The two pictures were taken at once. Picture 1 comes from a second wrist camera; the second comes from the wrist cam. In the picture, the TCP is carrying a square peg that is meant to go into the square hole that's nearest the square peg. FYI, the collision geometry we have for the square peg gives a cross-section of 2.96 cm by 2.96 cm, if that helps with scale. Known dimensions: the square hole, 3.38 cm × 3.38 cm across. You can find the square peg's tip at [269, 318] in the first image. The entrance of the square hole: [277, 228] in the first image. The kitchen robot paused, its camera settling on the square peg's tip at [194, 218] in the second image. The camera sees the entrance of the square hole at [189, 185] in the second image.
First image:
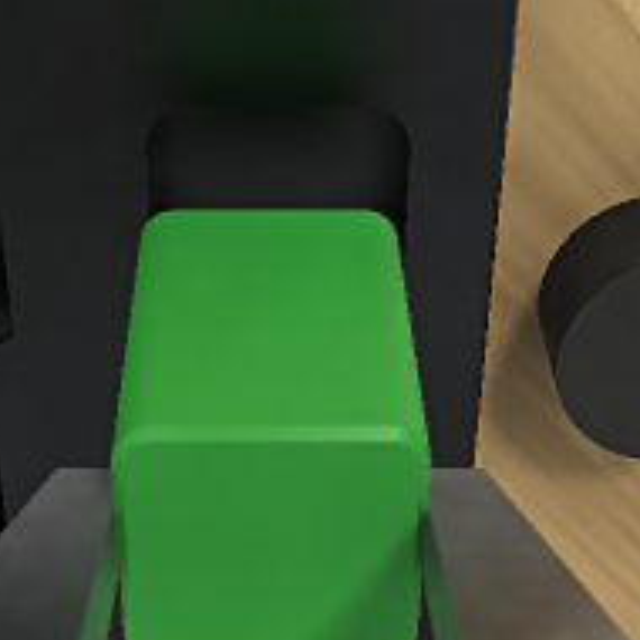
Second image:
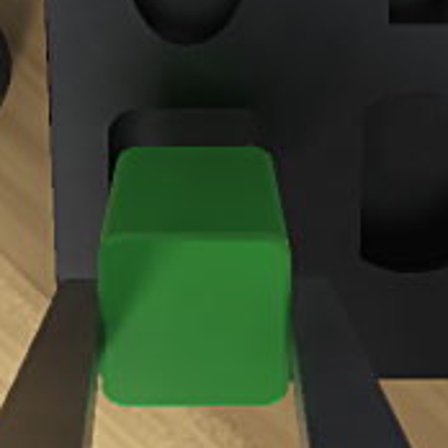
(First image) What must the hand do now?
It's lined up and straight, so guide it straight in.
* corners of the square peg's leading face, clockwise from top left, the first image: [148, 214], [389, 214], [379, 414], [158, 414]
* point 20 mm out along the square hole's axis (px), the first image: [278, 304]
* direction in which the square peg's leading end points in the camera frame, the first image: [0.00, -0.59, 0.80]
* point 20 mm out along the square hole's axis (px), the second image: [188, 220]
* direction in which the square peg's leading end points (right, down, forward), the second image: [0.01, -0.25, 0.97]
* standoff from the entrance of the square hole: 22 mm
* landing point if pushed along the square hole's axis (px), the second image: [194, 181]
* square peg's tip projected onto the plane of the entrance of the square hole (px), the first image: [269, 235]
